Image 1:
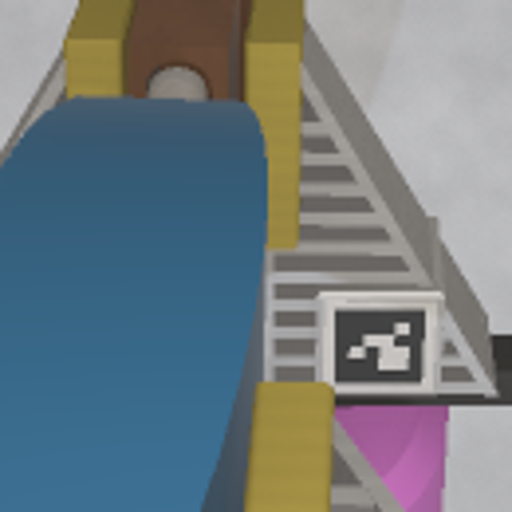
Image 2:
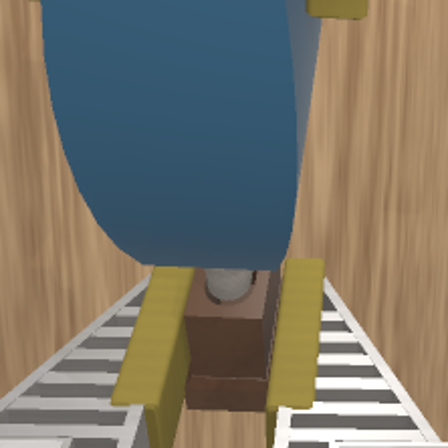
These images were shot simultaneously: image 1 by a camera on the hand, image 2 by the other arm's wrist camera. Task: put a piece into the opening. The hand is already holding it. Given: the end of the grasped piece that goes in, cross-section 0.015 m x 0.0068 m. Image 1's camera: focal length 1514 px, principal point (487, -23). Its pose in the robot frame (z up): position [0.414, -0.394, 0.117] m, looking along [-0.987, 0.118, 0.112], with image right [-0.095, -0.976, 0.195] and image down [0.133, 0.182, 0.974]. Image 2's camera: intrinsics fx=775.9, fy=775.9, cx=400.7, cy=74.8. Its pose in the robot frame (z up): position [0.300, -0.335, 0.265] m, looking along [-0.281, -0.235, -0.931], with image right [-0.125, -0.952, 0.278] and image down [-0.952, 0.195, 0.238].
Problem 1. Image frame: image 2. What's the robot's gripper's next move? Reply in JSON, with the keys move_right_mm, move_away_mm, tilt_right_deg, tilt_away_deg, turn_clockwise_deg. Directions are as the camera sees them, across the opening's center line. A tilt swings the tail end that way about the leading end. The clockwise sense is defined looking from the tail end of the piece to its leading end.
{"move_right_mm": 0.0, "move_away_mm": 0.0, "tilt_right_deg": 0, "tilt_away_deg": 0, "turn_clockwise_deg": 0}
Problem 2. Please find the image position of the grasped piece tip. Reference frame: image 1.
(178, 116)
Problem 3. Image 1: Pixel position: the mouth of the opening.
(179, 116)
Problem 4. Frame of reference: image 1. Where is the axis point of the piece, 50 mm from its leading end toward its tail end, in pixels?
(119, 426)
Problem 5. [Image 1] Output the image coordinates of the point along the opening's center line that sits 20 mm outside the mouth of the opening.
(159, 221)
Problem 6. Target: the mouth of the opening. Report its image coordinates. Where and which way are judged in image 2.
(234, 264)
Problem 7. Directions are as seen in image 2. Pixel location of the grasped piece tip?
(234, 263)
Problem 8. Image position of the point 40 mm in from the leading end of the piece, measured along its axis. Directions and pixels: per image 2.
(215, 67)
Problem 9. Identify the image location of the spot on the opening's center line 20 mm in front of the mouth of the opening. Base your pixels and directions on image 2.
(226, 177)
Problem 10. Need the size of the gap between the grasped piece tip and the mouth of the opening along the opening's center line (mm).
0.2 mm
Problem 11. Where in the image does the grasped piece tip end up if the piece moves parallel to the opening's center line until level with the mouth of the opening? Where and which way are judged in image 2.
(234, 264)
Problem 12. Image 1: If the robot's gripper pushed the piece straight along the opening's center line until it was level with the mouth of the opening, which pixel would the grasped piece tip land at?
(178, 115)
